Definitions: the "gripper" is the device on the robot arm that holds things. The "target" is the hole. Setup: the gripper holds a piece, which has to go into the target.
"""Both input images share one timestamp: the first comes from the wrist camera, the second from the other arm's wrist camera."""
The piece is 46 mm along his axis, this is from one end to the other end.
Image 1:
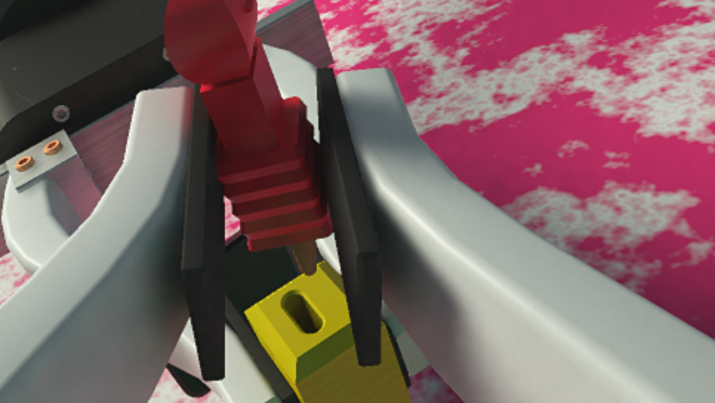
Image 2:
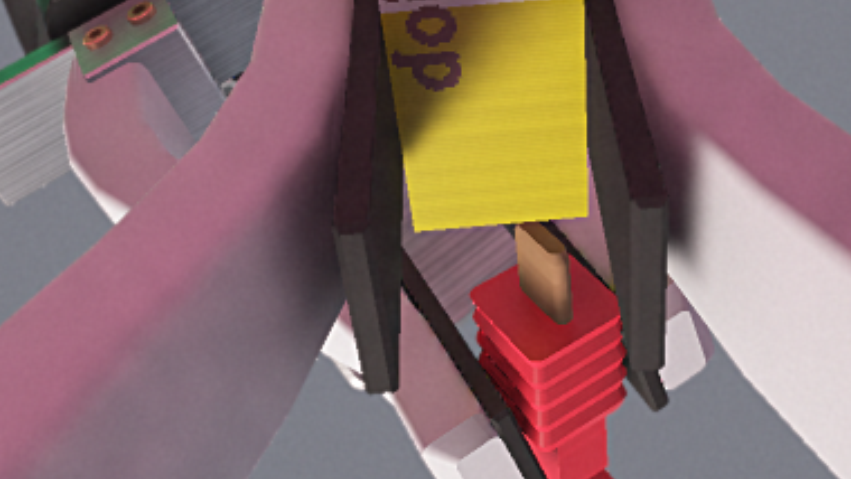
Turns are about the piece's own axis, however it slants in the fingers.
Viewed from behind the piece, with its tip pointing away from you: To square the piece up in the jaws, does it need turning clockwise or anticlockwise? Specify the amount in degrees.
Anticlockwise, 7°
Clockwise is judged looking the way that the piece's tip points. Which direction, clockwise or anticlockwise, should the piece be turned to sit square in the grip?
Anticlockwise
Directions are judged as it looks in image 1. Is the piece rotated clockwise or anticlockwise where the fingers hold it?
Clockwise
